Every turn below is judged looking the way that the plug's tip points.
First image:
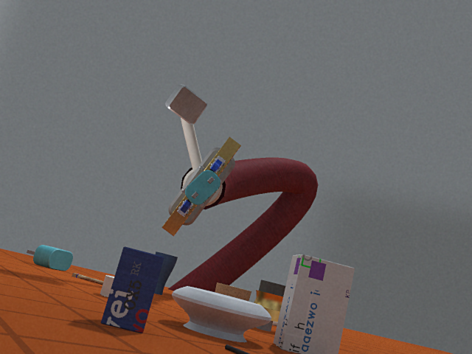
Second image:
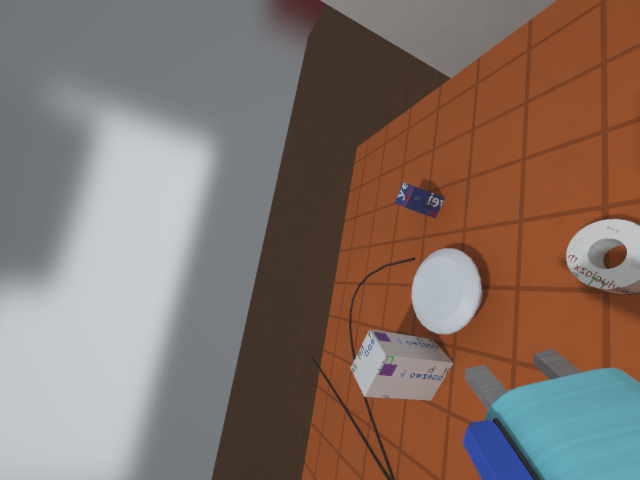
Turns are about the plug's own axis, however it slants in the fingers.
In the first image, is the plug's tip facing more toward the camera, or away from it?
Toward
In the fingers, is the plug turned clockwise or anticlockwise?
Anticlockwise
